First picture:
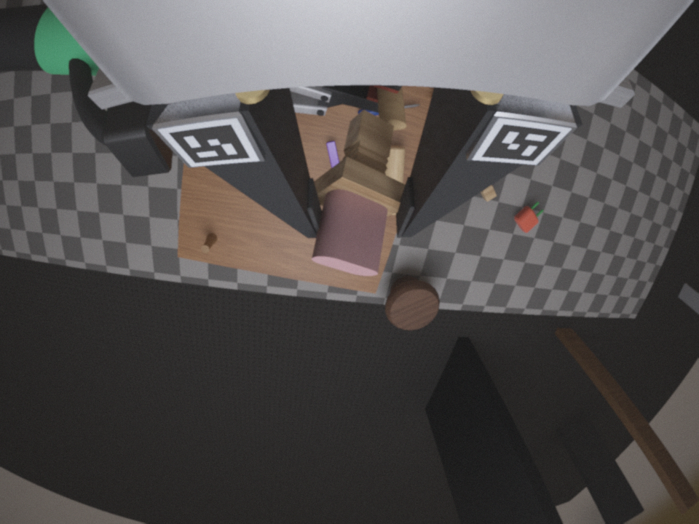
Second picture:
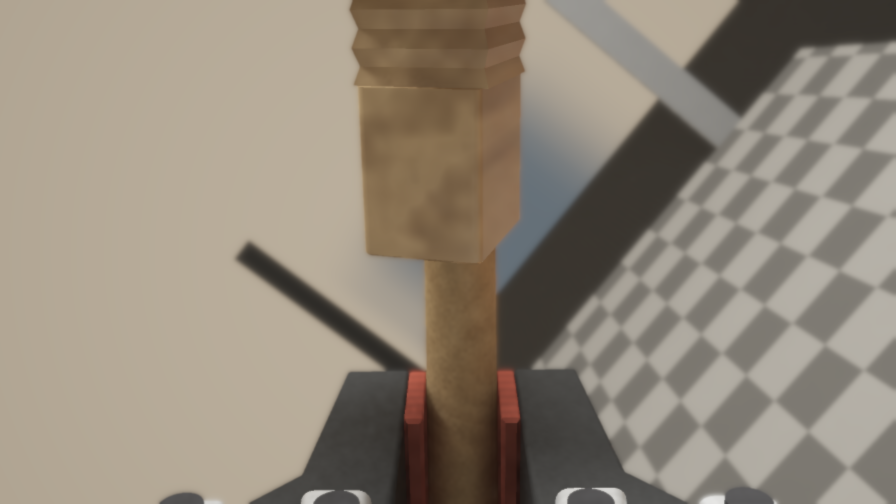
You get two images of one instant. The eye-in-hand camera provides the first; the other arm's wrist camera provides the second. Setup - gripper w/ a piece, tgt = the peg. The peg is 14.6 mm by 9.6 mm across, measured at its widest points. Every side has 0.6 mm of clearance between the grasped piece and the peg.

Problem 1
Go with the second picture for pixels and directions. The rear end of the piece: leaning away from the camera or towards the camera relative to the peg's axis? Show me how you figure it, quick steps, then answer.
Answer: If it were straight, the piece would be seen about 84° from end-on
It's seen about 73° from end-on
Its rear end leans 84 - 73 = 11° towards the camera, so its leading end points away from the camera
Answer: Towards
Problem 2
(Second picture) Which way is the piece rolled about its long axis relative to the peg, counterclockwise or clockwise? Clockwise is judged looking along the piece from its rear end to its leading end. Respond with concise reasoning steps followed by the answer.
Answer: Across its leading end, its midline runs from [393, 232] to [503, 241]
Matched to the peg, that would run from [389, 237] to [504, 236]
So it's rolled about 17° clockwise
Answer: Clockwise
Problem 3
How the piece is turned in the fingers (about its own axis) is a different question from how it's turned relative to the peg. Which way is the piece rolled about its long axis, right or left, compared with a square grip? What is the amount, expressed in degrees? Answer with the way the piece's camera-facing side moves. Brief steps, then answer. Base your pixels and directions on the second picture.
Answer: Across its leading end, its midline runs from [393, 232] to [503, 241]
Square in the fingers, that would run from [390, 241] to [502, 232]
So it's rolled about 32° left
Answer: 32° left
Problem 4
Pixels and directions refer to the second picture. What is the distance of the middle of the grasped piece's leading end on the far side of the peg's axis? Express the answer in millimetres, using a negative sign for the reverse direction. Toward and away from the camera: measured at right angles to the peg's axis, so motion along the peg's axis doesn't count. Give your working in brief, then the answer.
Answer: The second picture: leading end at [447, 236], peg at [459, 243]
The first picture: leading end at [372, 123], peg at [392, 124]
Let g be the gap along the axis, d the offset away from the second picture's camera, and s the offset to the right in the second picture
s ≈ -1.6 mm
In the second picture it looks 0.8 mm out along the axis: 0.99 g + 0.11 d = 0.8
In the first picture it looks -10.4 mm across the axis (right is positive): 0.93 d - 0.37 s = -10.4
Solving: g = 2.1 mm, d = -11.8 mm
Answer: -11.8
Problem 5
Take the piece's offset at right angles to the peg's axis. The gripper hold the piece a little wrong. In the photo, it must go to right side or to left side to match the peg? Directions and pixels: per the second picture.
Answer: Right side
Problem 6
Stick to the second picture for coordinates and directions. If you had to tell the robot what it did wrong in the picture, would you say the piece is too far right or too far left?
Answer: I'd say it's too far left.
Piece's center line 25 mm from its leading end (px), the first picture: [364, 164]
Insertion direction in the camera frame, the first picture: [-0.01, -0.98, 0.20]
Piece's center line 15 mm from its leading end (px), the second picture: [444, 109]
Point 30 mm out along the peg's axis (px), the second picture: [456, 11]
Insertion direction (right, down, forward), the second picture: [0.02, 0.99, 0.12]
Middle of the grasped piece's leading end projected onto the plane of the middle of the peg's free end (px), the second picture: [447, 254]
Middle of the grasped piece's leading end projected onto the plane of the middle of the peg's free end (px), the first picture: [371, 120]
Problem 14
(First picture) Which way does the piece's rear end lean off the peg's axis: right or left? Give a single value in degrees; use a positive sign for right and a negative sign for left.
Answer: -10
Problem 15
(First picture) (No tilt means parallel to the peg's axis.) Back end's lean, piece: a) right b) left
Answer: b
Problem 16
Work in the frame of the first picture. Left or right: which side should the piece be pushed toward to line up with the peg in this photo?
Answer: right
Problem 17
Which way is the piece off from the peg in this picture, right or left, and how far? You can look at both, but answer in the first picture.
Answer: Left, 10.6 mm
